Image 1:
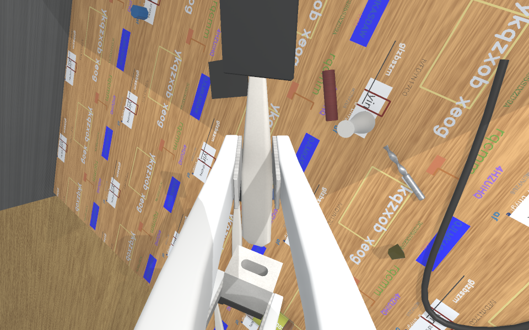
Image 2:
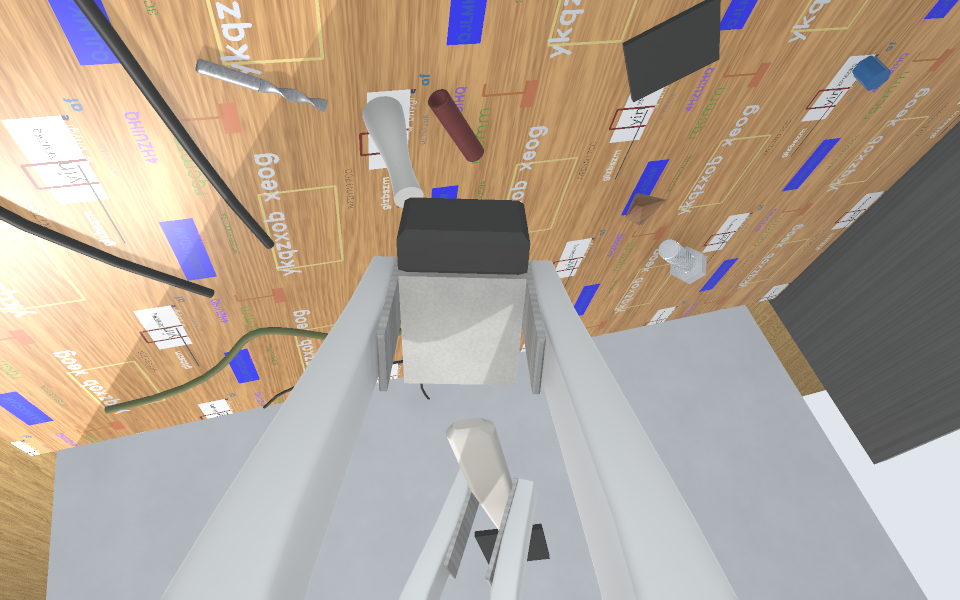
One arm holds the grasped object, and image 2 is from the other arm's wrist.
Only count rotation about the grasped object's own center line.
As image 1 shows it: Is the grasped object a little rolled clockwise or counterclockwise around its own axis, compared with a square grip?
Clockwise
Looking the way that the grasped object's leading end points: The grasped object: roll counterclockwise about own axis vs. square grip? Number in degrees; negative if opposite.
-21
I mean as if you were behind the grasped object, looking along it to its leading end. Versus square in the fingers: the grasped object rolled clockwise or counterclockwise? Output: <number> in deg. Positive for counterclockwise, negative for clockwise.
-21
